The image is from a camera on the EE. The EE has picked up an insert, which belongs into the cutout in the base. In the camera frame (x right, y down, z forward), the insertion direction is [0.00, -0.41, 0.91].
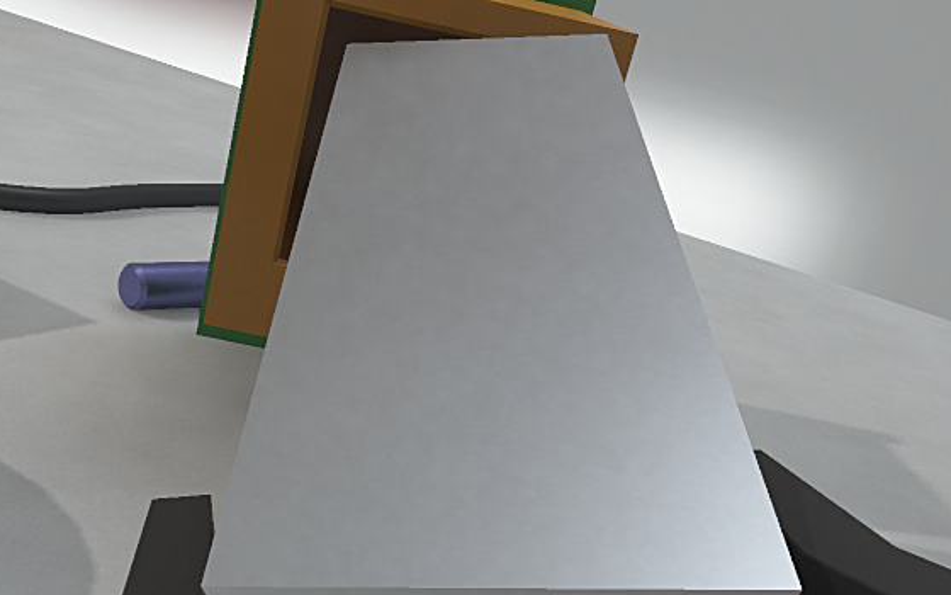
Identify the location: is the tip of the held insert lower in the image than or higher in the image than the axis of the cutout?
Higher
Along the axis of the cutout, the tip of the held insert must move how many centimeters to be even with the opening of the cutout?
Unclear when looking along the axis: probably 0 to 0.8 cm. A look from the side would help.
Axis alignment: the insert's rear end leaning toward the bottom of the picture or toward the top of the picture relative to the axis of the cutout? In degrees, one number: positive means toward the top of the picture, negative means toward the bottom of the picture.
-9
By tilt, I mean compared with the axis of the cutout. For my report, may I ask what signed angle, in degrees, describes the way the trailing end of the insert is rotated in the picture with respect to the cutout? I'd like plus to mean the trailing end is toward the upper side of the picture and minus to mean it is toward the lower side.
-9°
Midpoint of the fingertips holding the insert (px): (461,571)
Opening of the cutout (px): (425,164)
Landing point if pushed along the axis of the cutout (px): (471,157)
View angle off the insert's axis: 19 degrees
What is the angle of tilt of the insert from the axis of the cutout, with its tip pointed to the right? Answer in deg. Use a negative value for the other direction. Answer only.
5
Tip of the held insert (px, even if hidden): (474,162)
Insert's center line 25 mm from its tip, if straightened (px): (492,192)
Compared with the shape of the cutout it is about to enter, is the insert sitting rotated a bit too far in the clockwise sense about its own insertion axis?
No
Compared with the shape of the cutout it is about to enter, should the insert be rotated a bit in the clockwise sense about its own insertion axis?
Yes
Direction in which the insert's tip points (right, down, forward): [0.09, -0.55, 0.83]
